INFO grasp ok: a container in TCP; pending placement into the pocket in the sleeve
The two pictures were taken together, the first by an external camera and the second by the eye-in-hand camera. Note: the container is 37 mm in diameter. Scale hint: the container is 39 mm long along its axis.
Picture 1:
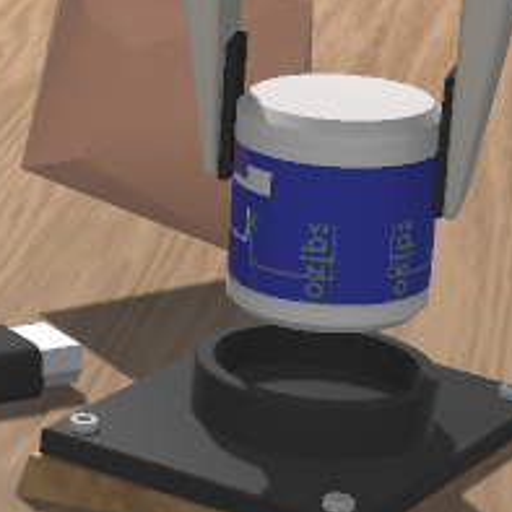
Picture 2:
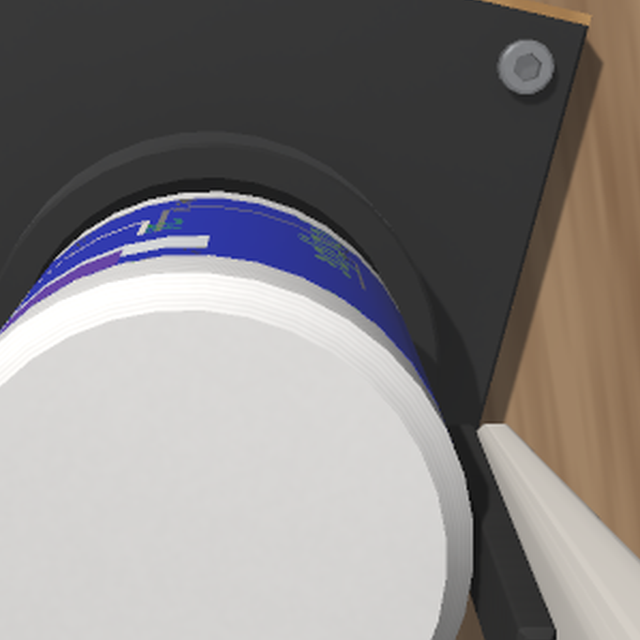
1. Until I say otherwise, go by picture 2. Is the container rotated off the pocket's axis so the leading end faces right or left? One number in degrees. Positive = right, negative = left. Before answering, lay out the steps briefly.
Leading end at (211, 389)
30 mm back along its center line: (194, 510)
If it were straight, that would be at (215, 509)
The difference has a component of 20.2 px left
At about 14.24 px/mm, that's 20.2 / 14.24 = 1.4 mm
Its back end leans asin(1.4 / 30) = 3° that way, so its leading end points right
Final answer: 3
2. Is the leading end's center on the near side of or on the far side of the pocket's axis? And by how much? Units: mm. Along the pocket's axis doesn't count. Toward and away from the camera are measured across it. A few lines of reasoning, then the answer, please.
Picture 2: leading end at (211, 389), pocket at (209, 372)
Picture 1: leading end at (326, 303), pocket at (317, 361)
Let g be the gap along the axis, d the offset away from picture 2's camera, and s the offset to the right in picture 2
s ≈ 0.1 mm
In picture 2 it looks 1.5 mm out along the axis: 0.27 g + 0.96 d = 1.5
In picture 1 it looks 10.7 mm out along the axis: 0.94 g - 0.34 d - 0.06 s = 10.7
Solving: g = 10.9 mm, d = -1.5 mm
Final answer: 1.5 mm to the near side
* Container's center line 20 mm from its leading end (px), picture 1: (334, 198)
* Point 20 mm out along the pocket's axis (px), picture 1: (329, 258)
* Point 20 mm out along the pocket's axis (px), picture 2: (211, 436)
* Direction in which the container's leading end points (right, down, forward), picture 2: [0.05, -0.16, 0.99]
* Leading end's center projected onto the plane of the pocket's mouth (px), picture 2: (209, 358)
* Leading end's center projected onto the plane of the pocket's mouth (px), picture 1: (319, 358)
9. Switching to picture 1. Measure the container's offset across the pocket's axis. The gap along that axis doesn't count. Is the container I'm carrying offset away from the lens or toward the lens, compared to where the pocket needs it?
It's offset away from the lens.
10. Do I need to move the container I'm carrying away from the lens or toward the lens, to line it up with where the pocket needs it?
I need to move it toward the lens.
